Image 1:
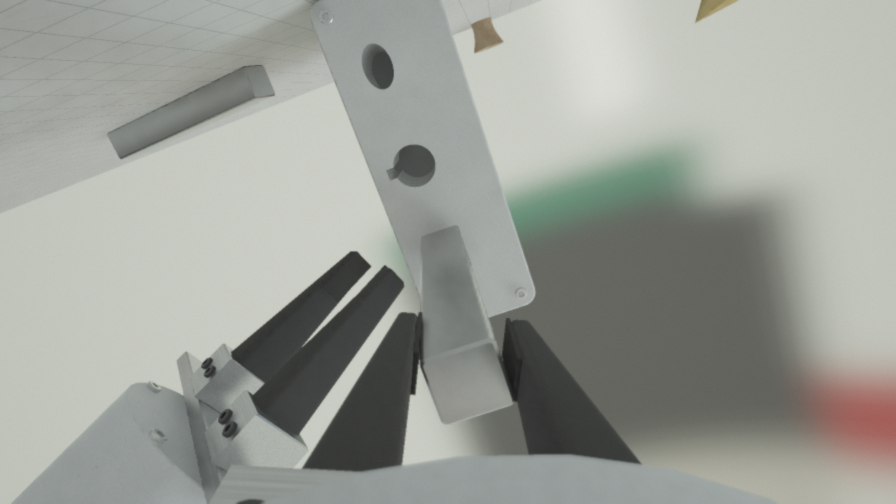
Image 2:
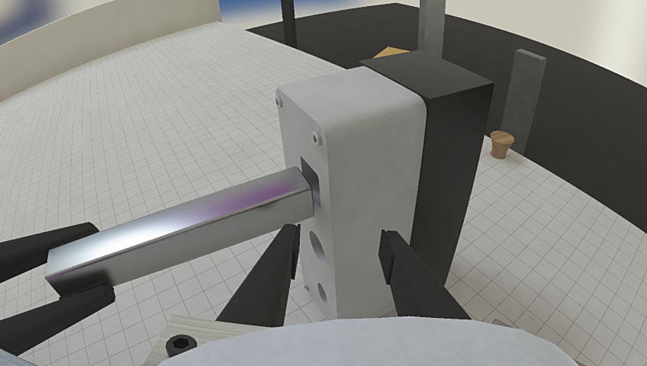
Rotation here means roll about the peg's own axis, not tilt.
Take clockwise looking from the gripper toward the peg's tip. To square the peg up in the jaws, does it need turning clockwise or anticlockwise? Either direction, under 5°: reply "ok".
Clockwise

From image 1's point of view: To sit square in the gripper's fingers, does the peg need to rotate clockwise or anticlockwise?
Clockwise

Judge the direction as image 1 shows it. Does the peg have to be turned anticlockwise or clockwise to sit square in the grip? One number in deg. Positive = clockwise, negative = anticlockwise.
23

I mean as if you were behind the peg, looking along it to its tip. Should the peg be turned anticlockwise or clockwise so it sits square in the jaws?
Clockwise
